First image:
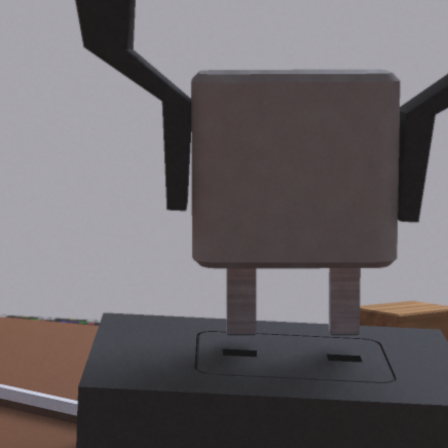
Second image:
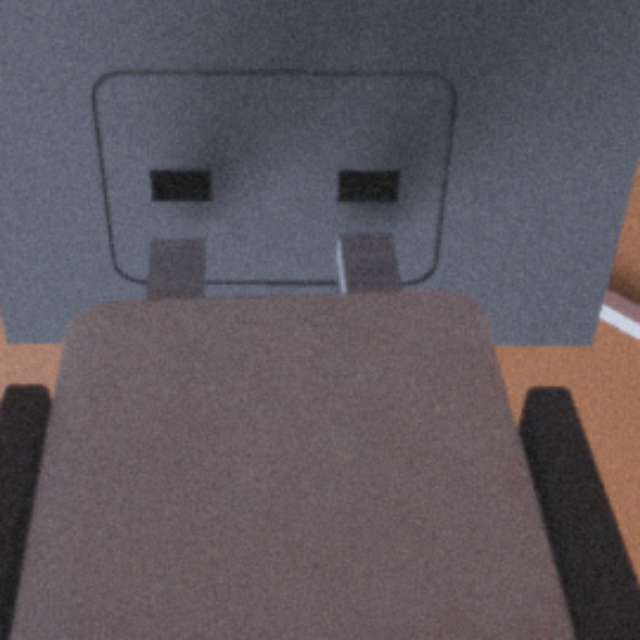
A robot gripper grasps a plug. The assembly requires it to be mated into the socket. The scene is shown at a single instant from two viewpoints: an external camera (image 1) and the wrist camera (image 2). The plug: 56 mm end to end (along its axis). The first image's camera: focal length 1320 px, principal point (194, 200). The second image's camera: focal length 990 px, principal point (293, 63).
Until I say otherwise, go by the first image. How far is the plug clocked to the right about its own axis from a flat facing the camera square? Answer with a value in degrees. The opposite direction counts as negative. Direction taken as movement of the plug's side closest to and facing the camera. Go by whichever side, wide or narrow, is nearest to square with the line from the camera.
3
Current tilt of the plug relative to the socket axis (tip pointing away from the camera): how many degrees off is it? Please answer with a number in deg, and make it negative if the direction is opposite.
-1
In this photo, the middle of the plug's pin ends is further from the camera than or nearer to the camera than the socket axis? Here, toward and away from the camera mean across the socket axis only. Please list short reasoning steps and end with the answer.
The first image: tip at (292, 333), socket at (292, 355)
The second image: tip at (272, 245), socket at (274, 185)
Let g be the gap along the axis, d the offset away from the first image's camera, and s the offset to the right in the first image
s ≈ -0.2 mm
In the first image it looks 4.6 mm out along the axis: 0.96 g + 0.28 d = 4.6
In the second image it looks 7.0 mm out along the axis: 0.64 g + 0.76 d - 0.04 s = 7.0
Solving: g = 2.8 mm, d = 6.8 mm
=> Further
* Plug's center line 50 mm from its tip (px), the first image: (294, 101)
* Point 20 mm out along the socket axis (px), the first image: (297, 262)
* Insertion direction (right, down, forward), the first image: [-0.05, 0.98, 0.17]
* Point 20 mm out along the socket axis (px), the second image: (271, 314)
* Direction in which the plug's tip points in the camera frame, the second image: [-0.05, -0.56, 0.83]
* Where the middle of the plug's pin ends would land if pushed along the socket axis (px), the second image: (272, 229)
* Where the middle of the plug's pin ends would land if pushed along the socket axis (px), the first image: (291, 346)
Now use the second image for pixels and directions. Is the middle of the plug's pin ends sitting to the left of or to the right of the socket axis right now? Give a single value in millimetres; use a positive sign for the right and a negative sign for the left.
-0.2
